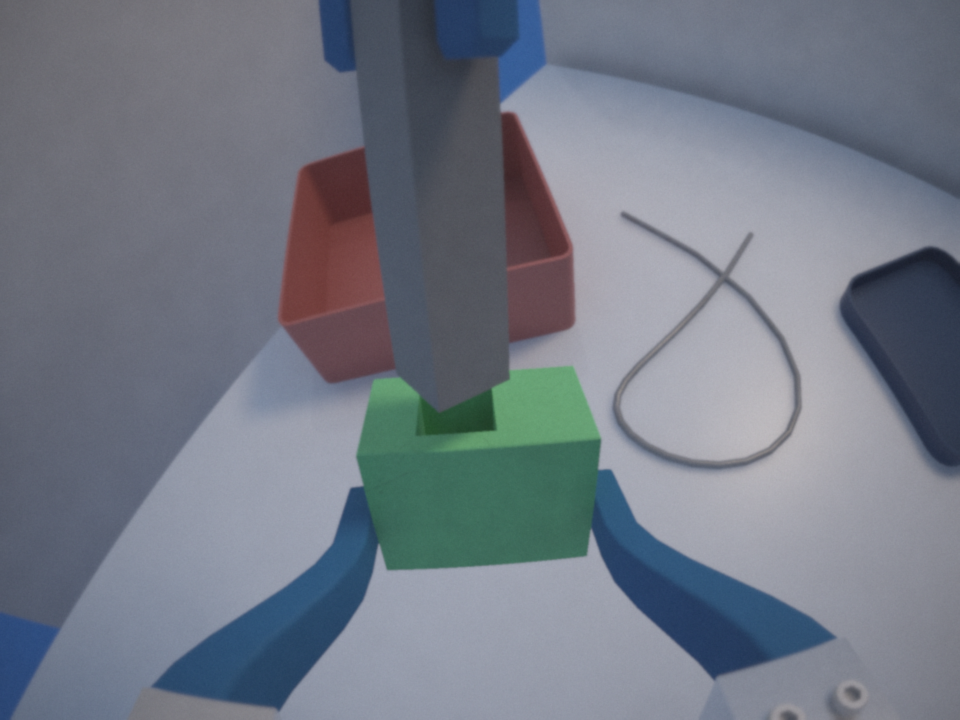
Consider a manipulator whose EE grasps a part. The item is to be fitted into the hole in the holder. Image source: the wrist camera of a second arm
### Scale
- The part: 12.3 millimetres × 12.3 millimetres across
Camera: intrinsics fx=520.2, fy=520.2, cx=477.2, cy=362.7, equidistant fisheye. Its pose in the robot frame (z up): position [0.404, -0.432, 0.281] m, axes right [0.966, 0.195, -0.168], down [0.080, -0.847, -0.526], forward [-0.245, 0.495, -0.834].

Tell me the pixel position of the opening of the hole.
(455, 410)
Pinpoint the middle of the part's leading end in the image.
(451, 377)
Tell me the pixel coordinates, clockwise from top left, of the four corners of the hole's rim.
(419, 391), (491, 386), (497, 430), (415, 436)
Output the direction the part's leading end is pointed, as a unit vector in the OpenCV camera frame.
[0.05, 0.84, 0.54]
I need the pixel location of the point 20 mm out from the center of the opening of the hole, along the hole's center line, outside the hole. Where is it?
(445, 297)
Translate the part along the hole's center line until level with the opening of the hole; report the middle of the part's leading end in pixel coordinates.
(456, 424)
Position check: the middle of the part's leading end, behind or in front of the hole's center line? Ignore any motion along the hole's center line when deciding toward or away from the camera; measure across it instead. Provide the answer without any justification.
in front
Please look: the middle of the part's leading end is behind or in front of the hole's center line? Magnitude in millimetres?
3.9 mm in front
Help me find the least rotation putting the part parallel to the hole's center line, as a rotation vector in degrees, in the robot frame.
[-2, -1, 0]
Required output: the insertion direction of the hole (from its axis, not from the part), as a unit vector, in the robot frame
[0.00, -0.47, -0.88]
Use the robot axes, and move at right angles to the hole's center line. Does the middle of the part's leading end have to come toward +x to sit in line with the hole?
no
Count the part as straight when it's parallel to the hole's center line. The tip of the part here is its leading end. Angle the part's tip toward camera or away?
toward
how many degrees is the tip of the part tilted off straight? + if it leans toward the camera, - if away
-2°
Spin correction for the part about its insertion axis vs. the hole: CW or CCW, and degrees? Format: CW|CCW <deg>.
CW 33
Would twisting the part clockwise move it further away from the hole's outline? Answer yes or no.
No
